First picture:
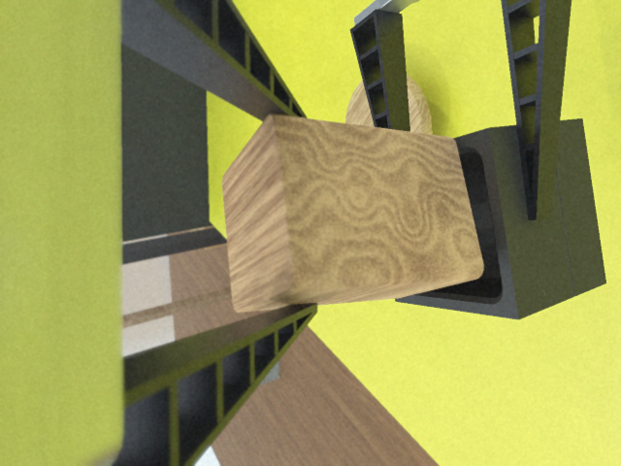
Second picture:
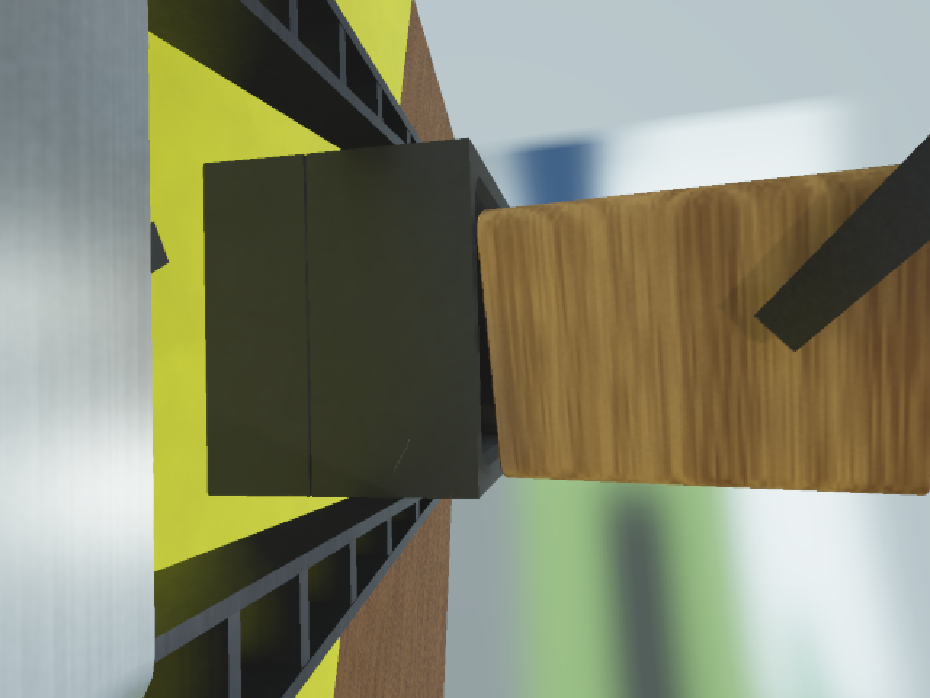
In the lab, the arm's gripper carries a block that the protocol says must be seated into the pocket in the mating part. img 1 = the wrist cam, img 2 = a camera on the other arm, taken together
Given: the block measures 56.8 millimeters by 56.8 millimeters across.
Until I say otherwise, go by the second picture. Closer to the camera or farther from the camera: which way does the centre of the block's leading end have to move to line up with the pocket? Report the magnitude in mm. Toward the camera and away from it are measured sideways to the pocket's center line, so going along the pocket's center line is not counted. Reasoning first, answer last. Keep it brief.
The second picture: leading end at (526, 327), pocket at (500, 327)
The first picture: leading end at (420, 223), pocket at (434, 229)
Let g be the gap along the axis, d the offset away from the second picture's camera, and s the offset downward in the second picture
s ≈ 0.3 mm
In the second picture it looks 6.1 mm out along the axis: 0.99 g + 0.15 d = 6.1
In the first picture it looks -3.6 mm across the axis (down is positive): 1.0 d - 0.06 s = -3.6
Solving: g = 6.7 mm, d = -3.6 mm
Final answer: 3.6 mm farther

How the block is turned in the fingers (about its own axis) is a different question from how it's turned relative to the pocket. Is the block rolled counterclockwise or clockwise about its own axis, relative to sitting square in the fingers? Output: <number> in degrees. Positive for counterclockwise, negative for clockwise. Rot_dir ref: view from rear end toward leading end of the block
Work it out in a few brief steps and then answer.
Across its leading end, its midline runs from (515, 207) to (536, 439)
Square in the fingers, that would run from (523, 210) to (528, 445)
So it's rolled about 14° counterclockwise
Final answer: 14

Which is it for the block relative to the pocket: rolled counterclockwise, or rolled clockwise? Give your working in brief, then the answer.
Across its leading end, its midline runs from (515, 207) to (536, 439)
Matched to the pocket, that would run from (523, 210) to (528, 445)
So it's rolled about 14° counterclockwise
Final answer: counterclockwise

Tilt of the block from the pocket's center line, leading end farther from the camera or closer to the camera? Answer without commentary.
farther
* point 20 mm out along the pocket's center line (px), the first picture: (398, 237)
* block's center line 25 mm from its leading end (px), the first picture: (372, 223)
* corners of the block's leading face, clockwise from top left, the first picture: (372, 185), (454, 132), (487, 276), (391, 300)
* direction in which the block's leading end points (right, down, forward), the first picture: [0.88, 0.00, 0.47]
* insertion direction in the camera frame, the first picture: [0.86, -0.18, 0.47]
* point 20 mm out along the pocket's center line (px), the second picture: (582, 324)
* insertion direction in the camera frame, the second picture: [-0.98, 0.03, 0.20]
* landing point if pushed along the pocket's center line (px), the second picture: (498, 328)
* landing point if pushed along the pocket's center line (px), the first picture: (432, 221)
